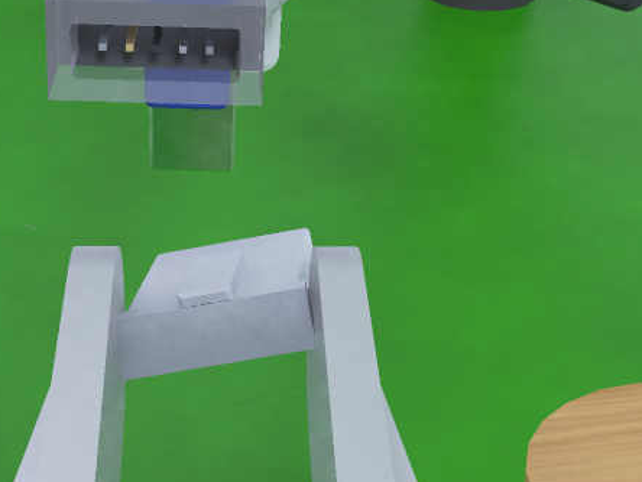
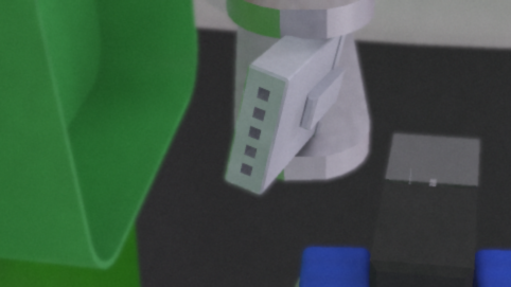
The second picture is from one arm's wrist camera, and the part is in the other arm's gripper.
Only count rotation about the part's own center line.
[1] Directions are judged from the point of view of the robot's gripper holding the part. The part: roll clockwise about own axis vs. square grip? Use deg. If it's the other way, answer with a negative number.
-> -12
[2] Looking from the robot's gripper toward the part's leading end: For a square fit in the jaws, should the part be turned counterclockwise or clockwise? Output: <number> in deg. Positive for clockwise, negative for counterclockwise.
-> 12
